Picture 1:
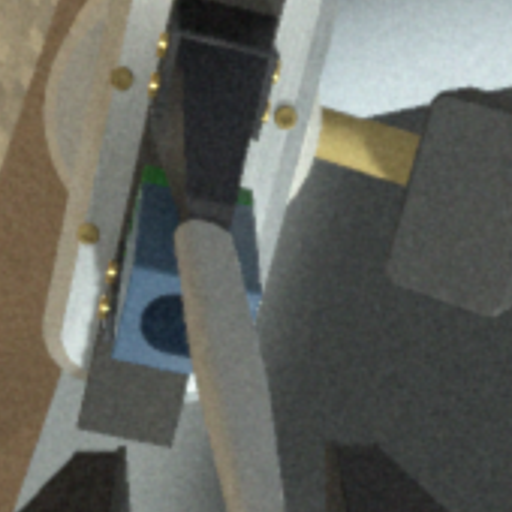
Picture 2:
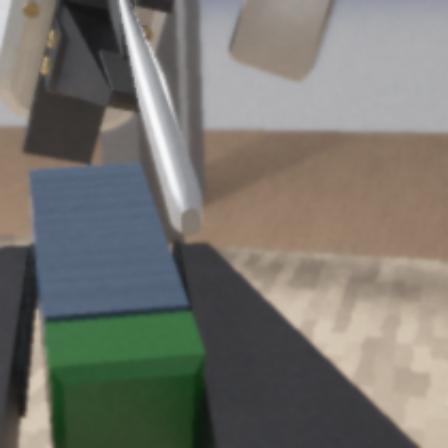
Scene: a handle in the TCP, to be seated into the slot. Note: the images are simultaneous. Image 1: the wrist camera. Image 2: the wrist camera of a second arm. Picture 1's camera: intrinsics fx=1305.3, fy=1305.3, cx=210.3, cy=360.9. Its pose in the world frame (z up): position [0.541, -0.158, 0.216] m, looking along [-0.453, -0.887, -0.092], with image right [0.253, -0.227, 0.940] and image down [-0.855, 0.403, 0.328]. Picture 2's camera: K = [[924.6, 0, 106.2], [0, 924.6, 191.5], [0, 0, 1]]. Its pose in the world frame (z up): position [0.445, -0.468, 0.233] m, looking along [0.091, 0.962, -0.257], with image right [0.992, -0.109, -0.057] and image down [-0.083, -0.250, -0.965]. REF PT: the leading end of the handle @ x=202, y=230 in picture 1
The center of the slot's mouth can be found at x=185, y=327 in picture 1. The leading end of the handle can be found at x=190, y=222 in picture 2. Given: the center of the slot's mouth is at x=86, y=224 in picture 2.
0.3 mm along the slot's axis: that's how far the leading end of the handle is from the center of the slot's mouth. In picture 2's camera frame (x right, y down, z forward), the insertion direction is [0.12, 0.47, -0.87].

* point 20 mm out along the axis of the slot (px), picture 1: x=183, y=391
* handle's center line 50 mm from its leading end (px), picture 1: x=234, y=395
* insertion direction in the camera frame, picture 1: [0.00, -0.47, 0.88]
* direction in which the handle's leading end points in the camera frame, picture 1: [-0.08, -0.46, 0.89]
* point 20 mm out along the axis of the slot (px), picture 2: x=74, y=164
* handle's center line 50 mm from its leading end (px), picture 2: x=147, y=80
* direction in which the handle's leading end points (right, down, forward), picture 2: [0.09, 0.53, -0.84]
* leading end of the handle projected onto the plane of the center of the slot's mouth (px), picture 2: x=191, y=223
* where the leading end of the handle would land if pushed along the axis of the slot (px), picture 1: x=202, y=230
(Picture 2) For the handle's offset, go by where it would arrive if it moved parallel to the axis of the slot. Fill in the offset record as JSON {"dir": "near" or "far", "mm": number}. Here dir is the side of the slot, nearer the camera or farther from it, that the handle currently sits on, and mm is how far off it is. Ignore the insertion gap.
{"dir": "far", "mm": 5.2}
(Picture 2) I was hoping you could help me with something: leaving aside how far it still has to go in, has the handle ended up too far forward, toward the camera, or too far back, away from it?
back
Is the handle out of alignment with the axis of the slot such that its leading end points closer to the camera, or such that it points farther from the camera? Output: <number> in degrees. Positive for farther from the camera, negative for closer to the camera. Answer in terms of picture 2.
3.5
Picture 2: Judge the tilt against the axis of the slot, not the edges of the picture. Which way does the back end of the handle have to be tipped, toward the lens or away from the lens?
Away from the lens
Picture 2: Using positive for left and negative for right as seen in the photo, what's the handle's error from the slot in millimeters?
-15.2 mm
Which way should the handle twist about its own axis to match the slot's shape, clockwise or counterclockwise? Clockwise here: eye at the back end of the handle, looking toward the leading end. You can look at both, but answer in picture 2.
counterclockwise
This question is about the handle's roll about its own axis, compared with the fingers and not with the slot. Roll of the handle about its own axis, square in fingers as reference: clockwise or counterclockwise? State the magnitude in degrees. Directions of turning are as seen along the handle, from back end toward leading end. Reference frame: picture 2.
clockwise, 19.1 deg
